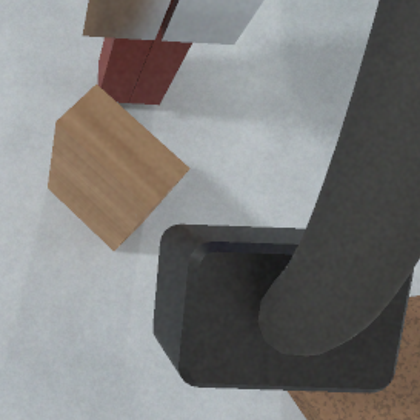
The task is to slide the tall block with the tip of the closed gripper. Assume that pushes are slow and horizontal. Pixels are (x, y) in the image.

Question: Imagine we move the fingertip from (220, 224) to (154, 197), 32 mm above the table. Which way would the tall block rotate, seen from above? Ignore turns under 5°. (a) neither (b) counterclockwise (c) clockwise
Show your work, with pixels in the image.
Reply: In the image, it goes mostly left.
The center of mass is at (106, 179).
The push's line passes through the center of mass.
Pushing left, through the center of mass, slides it with almost no turn.
Answer: a
